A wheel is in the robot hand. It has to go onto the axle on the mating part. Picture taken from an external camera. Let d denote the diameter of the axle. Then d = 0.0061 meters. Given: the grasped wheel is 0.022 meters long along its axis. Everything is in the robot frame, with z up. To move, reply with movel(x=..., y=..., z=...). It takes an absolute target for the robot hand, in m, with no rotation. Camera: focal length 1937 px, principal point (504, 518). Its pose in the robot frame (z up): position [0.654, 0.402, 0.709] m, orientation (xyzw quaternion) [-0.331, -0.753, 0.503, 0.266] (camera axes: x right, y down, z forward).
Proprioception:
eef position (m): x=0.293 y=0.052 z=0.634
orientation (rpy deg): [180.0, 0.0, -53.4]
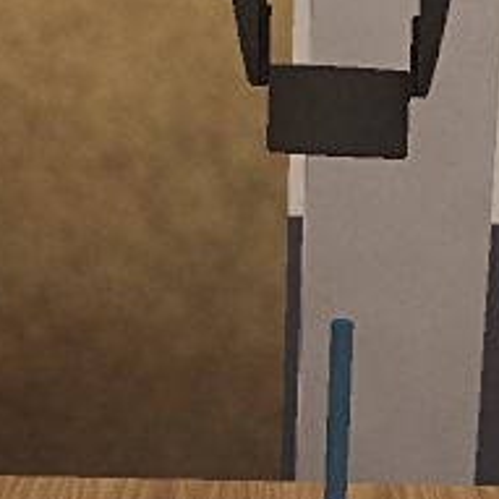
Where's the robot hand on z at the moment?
0.634 m
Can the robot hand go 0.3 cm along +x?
movel(x=0.296, y=0.052, z=0.634)
